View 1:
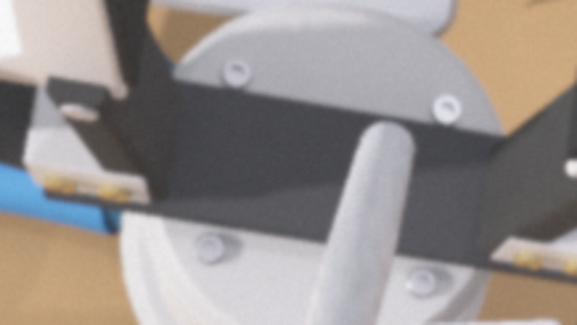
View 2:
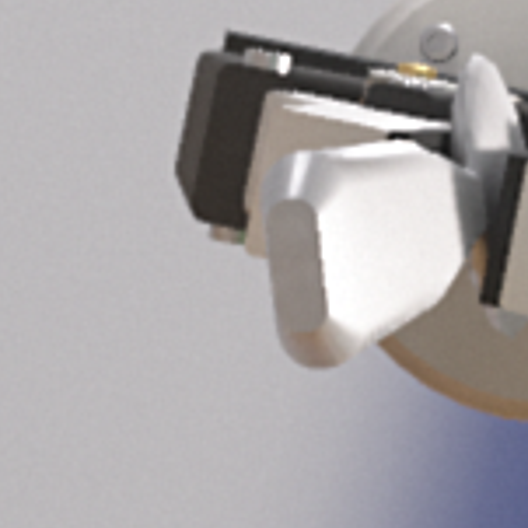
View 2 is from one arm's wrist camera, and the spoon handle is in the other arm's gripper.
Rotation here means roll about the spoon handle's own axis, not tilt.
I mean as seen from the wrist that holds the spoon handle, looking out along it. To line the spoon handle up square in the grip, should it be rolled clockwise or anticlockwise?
Anticlockwise
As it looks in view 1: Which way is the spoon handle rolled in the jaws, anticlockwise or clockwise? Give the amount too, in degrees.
Clockwise, 19°
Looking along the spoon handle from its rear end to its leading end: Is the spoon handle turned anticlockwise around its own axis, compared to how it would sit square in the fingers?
No
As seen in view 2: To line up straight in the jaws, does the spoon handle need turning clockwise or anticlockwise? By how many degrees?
Clockwise, 19°
